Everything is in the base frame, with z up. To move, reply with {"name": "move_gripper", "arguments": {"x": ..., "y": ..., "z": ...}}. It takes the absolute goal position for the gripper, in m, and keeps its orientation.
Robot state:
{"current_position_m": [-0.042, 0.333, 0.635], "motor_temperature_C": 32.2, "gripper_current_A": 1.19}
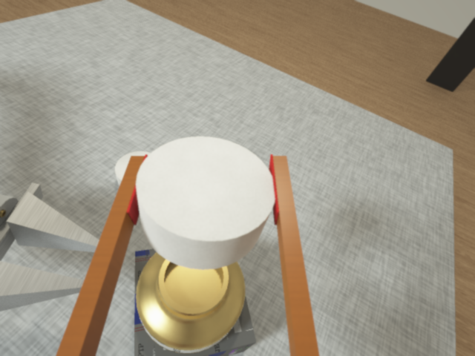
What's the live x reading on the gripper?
-0.042 m

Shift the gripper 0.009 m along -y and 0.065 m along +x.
{"name": "move_gripper", "arguments": {"x": 0.023, "y": 0.324, "z": 0.635}}
